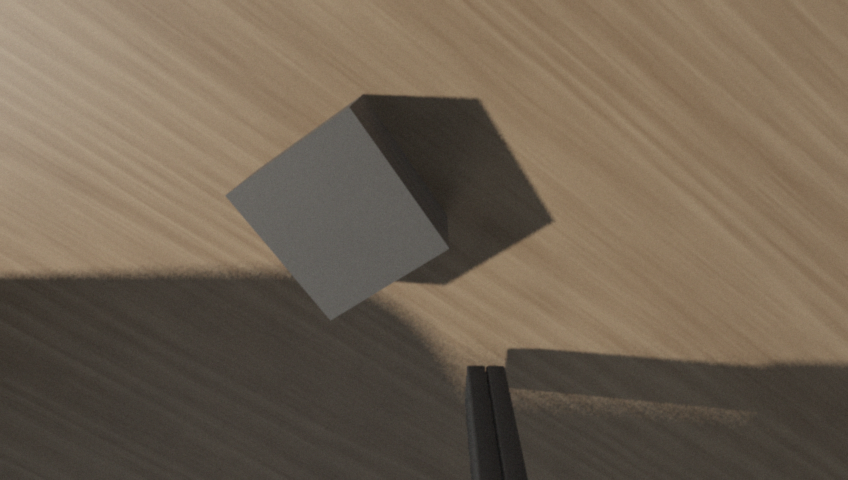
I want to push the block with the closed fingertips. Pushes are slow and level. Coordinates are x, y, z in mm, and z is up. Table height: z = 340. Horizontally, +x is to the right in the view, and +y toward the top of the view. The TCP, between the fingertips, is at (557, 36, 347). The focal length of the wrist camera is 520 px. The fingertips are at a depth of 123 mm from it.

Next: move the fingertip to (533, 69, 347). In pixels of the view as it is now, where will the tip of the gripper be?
(379, 253)

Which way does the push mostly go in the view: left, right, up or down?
up

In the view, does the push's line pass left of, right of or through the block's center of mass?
Through it

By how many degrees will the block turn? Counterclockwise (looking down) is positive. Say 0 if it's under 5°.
0
